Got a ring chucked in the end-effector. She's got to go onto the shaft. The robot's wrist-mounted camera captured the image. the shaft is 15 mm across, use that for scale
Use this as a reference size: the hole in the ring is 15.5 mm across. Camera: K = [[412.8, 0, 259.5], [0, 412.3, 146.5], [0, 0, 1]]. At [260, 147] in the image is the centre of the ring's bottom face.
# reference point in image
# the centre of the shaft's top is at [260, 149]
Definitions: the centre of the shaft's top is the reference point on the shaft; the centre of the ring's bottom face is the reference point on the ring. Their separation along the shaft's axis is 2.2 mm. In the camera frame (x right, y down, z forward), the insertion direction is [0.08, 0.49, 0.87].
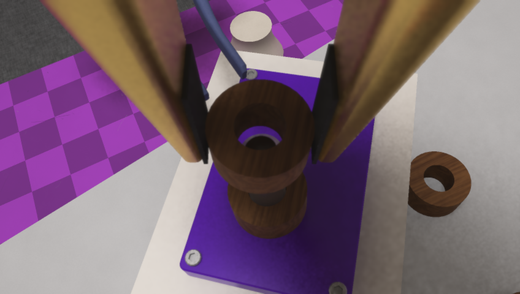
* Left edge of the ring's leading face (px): [211, 154]
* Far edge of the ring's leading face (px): [253, 104]
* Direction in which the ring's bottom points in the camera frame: [0.00, 0.39, 0.92]
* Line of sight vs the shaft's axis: 29°
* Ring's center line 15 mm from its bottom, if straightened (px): [255, 122]
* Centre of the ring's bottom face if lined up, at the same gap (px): [260, 146]
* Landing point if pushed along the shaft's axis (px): [260, 150]
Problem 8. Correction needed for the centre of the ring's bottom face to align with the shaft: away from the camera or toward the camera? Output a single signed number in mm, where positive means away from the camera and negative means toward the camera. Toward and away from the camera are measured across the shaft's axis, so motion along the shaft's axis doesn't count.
0.2
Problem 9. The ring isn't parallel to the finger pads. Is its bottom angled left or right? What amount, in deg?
0°
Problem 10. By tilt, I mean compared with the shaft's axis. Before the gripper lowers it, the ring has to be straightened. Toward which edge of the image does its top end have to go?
Left
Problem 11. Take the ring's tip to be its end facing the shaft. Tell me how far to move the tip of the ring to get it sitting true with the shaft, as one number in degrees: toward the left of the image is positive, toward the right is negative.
-4°
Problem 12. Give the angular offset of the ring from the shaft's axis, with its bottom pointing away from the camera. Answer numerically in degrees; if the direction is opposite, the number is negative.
7
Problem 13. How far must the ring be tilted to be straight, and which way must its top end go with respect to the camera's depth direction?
7 degrees, top end away from the camera
